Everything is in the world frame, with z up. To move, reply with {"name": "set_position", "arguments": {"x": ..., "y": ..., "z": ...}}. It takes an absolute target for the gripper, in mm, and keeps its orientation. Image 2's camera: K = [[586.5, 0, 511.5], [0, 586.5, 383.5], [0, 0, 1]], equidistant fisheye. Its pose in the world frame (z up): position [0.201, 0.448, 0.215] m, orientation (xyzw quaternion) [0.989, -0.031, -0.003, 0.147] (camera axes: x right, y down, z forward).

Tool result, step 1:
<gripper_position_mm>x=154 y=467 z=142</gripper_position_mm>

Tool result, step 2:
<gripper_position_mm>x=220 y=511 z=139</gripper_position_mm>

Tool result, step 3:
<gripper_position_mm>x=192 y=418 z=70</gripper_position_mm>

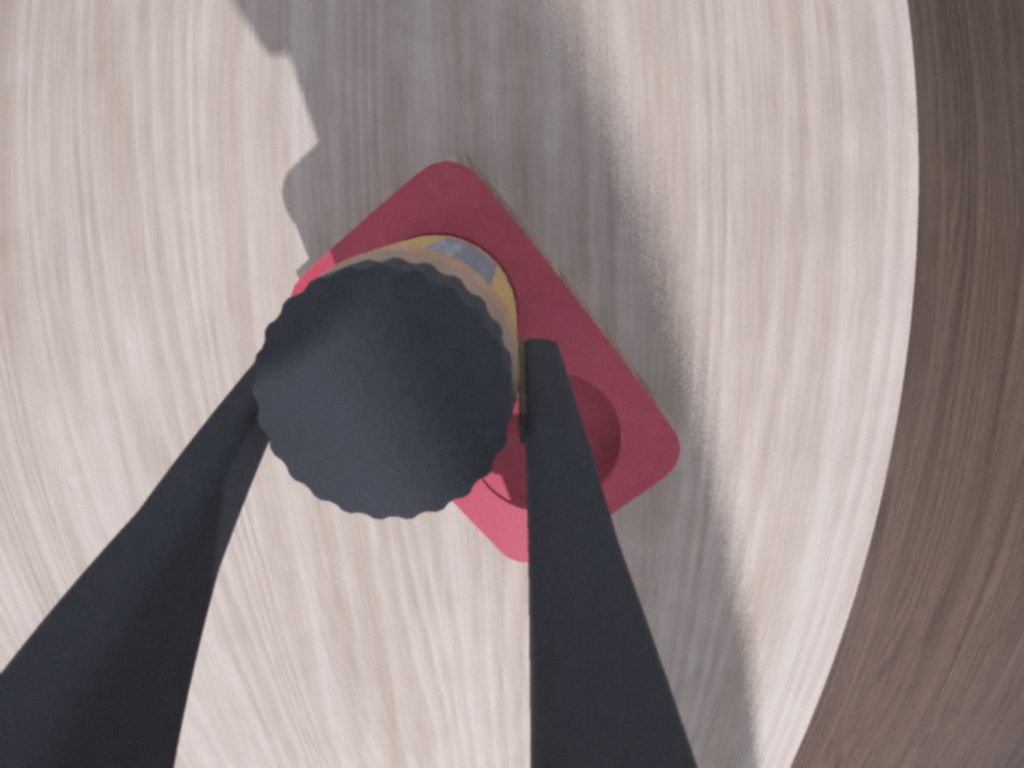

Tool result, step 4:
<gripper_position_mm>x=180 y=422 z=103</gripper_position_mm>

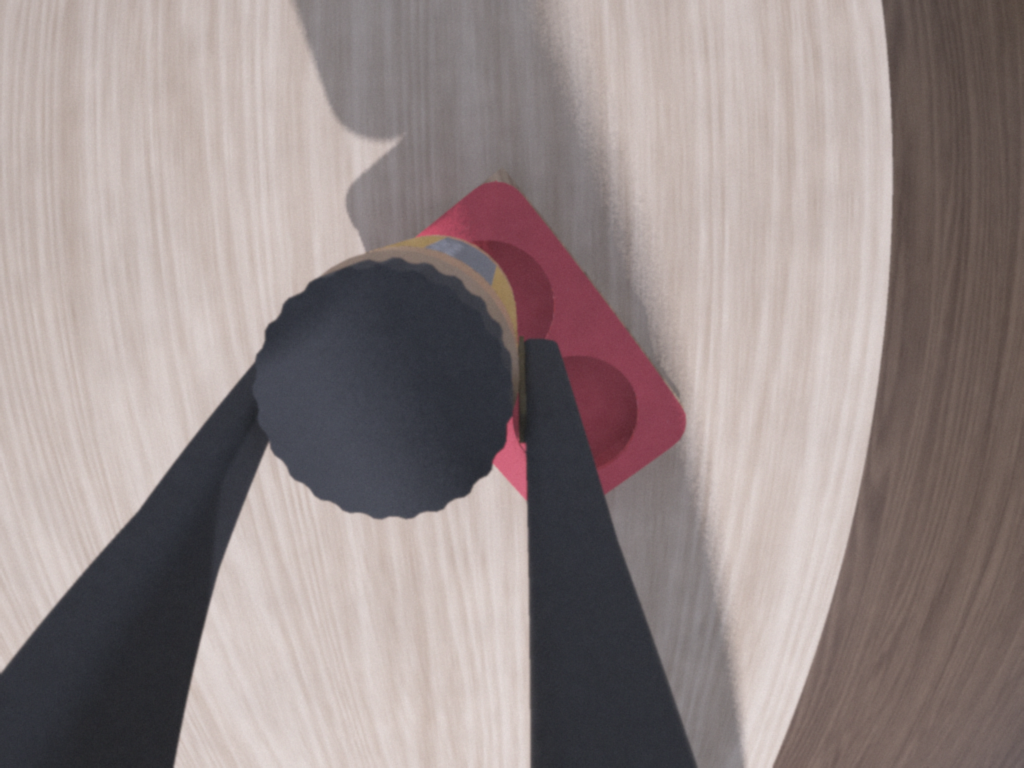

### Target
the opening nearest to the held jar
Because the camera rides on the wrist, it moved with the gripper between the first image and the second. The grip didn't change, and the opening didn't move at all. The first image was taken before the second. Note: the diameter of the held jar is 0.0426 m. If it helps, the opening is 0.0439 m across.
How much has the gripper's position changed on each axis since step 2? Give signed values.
x=-40 y=-89 z=-36

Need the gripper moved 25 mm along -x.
{"name": "set_position", "arguments": {"x": 155, "y": 422, "z": 103}}
